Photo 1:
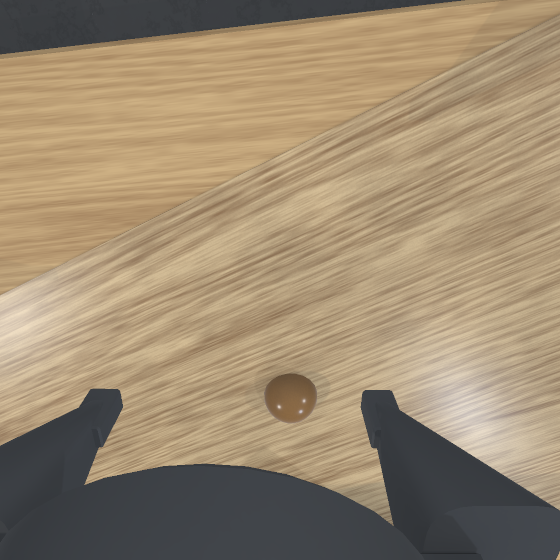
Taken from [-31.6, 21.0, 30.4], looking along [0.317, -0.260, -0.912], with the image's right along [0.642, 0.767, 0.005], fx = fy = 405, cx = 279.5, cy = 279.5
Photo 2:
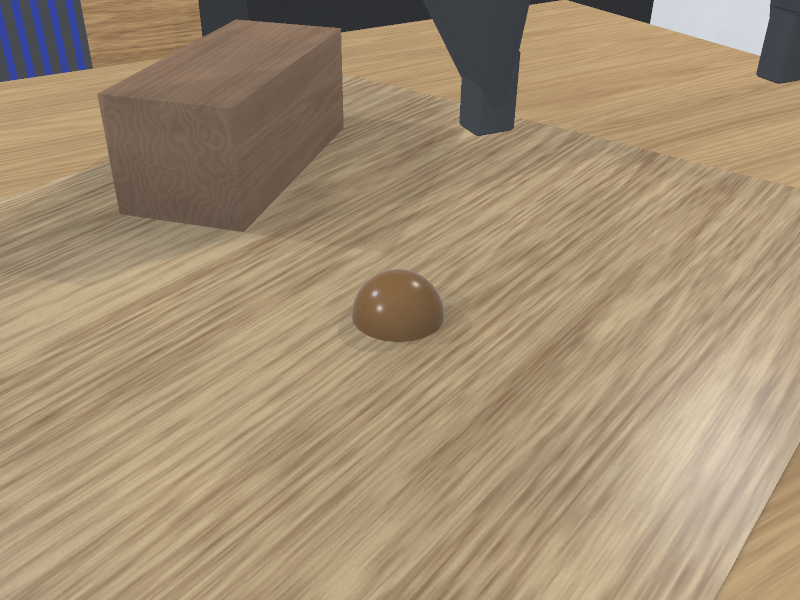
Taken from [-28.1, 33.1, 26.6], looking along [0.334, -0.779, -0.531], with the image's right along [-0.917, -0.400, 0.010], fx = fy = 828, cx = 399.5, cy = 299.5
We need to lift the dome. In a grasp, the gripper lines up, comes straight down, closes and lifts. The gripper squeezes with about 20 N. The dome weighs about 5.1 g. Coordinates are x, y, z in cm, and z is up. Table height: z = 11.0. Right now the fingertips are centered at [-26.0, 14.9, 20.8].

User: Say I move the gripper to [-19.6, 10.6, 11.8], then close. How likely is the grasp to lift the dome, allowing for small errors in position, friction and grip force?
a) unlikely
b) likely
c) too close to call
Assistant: c

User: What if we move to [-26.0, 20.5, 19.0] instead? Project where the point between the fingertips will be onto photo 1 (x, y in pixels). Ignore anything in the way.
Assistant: [382, 263]

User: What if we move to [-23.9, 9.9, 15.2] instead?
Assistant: [203, 398]

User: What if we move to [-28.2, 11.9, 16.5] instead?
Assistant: [157, 329]

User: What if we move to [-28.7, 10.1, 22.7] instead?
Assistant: [35, 477]

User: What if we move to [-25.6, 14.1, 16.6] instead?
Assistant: [241, 343]

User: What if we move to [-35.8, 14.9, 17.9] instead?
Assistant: [21, 123]

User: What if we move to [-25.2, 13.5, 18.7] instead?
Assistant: [231, 391]
